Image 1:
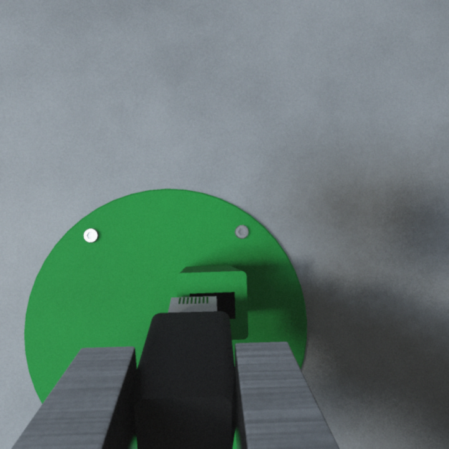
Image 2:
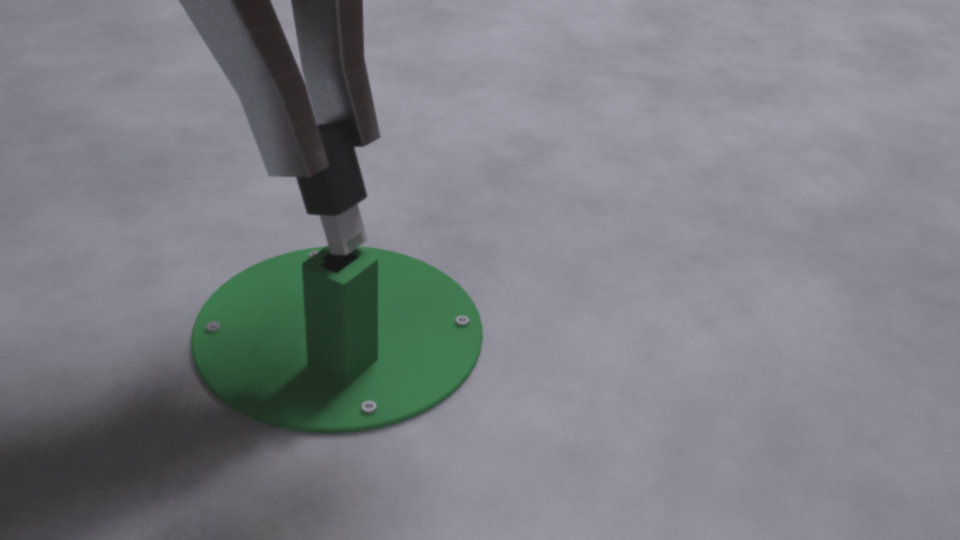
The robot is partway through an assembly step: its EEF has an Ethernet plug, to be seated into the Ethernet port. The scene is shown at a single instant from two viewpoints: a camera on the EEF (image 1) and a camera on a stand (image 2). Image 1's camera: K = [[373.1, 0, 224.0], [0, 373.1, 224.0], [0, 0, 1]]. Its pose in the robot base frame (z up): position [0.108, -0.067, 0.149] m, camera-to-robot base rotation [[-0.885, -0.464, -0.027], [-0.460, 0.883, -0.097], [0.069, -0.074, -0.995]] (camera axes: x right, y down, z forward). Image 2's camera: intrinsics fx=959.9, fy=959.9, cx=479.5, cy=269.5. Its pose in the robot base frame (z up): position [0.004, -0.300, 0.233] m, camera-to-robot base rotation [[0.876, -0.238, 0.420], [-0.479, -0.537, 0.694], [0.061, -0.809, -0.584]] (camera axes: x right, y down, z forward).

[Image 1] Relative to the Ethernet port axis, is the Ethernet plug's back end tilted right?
No
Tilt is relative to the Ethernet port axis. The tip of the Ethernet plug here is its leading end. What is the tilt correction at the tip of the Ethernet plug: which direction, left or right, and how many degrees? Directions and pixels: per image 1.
Left, 1.5°
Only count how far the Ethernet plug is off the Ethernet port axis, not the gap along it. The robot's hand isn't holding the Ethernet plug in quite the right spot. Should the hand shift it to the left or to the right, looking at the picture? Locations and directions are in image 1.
It should shift it to the right.
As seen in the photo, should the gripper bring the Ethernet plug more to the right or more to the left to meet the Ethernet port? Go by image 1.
It should bring it more to the right.
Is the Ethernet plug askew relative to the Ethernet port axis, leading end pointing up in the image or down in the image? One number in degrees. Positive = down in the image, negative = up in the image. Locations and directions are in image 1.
-19.4
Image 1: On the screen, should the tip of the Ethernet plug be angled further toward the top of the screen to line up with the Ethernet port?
No
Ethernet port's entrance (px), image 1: (212, 306)
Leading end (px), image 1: (194, 308)
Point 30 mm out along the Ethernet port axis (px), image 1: (218, 329)
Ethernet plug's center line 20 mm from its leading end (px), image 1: (190, 353)
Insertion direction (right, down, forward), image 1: [-0.07, 0.07, 0.99]
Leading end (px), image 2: (349, 247)
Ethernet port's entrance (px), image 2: (340, 261)
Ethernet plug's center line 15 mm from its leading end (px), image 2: (337, 206)
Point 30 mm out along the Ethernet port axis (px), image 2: (337, 183)
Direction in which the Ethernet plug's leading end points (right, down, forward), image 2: [0.20, 0.90, 0.39]
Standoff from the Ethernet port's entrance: 2.9 mm
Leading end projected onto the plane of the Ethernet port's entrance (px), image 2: (349, 254)
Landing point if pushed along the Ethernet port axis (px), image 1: (194, 306)
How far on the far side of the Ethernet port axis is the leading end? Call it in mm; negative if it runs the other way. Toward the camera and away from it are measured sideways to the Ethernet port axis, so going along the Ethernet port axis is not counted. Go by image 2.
3.7
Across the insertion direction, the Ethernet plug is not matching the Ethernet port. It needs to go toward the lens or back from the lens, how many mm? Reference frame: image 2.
Toward the lens, 3.7 mm.
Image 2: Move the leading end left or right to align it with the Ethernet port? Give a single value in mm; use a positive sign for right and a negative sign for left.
-3.2
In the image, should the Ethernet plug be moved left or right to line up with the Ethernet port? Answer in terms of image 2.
Left
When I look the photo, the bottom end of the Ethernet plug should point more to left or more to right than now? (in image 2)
left
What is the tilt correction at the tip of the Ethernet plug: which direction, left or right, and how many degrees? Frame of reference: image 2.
Left, 13.4°
